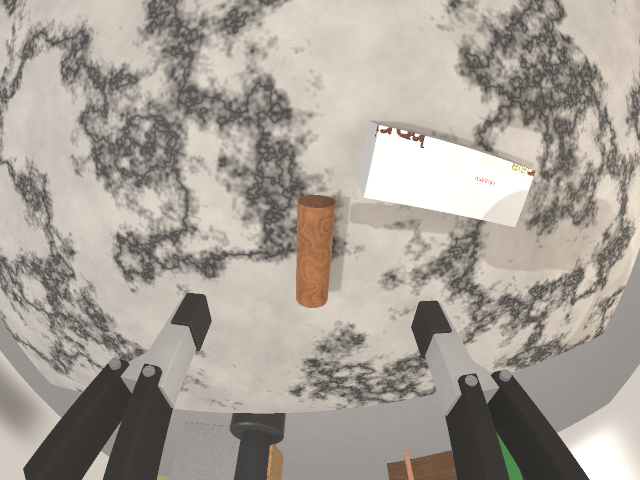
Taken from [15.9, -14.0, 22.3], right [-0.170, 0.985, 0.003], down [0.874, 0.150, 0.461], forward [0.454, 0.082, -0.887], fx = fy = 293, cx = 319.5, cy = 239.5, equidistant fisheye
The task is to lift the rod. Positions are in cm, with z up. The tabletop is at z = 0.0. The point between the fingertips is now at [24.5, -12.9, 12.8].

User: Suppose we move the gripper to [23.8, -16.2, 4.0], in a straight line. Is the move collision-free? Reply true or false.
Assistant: true

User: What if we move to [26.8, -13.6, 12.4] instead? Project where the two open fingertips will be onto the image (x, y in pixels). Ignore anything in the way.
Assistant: [200, 333] and [382, 341]

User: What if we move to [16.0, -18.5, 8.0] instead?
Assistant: [145, 98] and [323, 88]
